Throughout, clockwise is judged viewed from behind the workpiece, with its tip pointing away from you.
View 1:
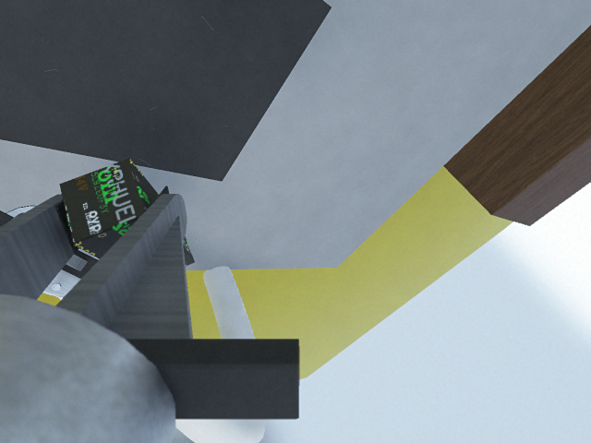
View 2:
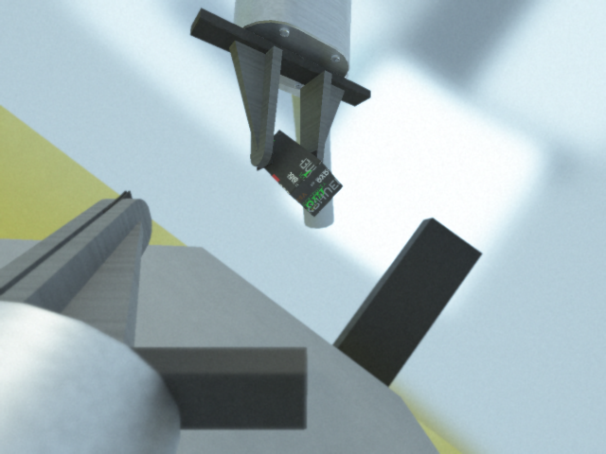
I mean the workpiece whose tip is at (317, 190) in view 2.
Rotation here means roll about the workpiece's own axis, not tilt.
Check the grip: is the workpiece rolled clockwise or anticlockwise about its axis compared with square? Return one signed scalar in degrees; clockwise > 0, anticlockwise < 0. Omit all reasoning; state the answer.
-25
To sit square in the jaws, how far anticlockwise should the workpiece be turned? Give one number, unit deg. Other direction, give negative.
-25
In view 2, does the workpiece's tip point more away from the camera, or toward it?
toward
